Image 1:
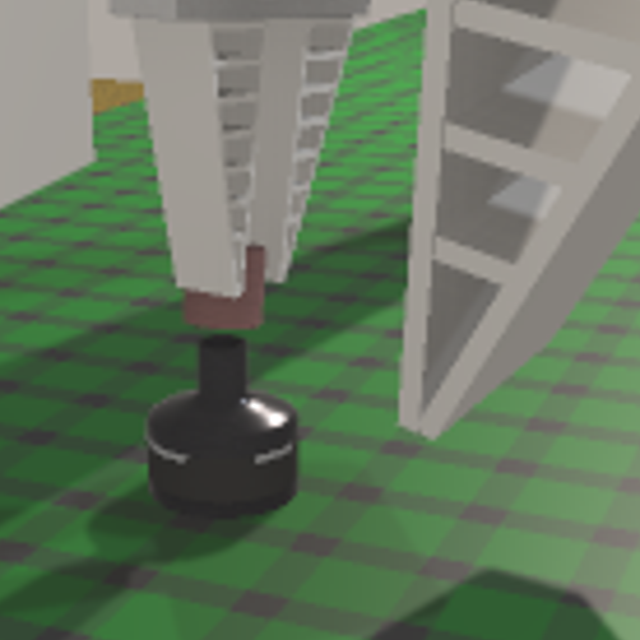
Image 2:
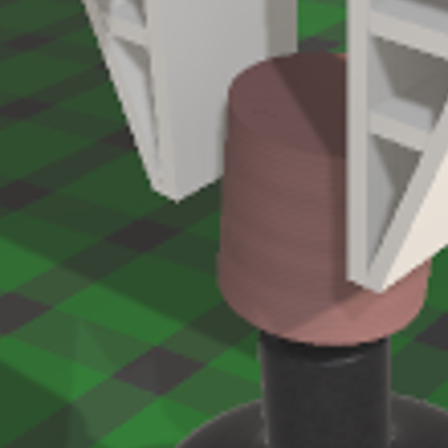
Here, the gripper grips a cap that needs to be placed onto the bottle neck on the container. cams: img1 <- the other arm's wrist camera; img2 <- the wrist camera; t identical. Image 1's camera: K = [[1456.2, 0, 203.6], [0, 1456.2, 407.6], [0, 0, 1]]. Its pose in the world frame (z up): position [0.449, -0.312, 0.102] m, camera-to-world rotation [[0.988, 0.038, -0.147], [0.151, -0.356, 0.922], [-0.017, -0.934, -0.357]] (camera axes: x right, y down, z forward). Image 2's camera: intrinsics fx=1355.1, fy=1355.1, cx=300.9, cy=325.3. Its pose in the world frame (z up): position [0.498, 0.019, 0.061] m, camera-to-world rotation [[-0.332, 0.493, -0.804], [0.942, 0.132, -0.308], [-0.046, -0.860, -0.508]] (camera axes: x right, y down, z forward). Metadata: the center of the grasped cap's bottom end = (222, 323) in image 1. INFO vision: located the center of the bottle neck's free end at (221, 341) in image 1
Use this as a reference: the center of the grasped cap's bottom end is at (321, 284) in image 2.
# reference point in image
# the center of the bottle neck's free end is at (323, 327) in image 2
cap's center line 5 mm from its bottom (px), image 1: (223, 300)
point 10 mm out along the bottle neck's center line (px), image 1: (221, 297)
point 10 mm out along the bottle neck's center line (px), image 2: (319, 221)
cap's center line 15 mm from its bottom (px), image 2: (339, 122)
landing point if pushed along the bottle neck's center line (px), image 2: (323, 328)
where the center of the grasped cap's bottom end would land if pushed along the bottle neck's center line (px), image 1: (222, 341)
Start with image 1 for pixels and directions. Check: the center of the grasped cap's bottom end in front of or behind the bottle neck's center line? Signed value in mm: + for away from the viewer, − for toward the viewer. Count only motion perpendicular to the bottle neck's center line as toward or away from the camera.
0
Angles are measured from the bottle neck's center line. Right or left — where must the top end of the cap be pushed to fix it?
It must be pushed to the left.
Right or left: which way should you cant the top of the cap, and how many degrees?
Left, 4 degrees
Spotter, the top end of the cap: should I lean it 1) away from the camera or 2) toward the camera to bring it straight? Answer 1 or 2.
2
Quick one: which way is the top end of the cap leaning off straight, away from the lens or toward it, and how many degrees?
Away from the lens, 8°
